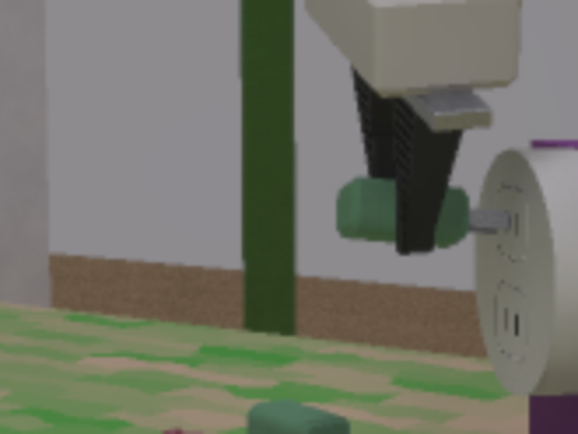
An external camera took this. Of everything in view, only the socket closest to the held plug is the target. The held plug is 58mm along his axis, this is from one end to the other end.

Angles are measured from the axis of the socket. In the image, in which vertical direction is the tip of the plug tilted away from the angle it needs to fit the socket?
Down
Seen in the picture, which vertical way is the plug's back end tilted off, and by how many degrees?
Up, 7°
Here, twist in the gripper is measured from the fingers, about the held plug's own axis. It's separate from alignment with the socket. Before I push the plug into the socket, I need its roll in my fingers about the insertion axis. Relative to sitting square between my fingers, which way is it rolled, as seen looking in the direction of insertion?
Counterclockwise
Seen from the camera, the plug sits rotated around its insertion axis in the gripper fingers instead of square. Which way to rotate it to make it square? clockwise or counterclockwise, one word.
clockwise
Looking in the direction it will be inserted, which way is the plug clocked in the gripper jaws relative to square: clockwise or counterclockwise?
Counterclockwise
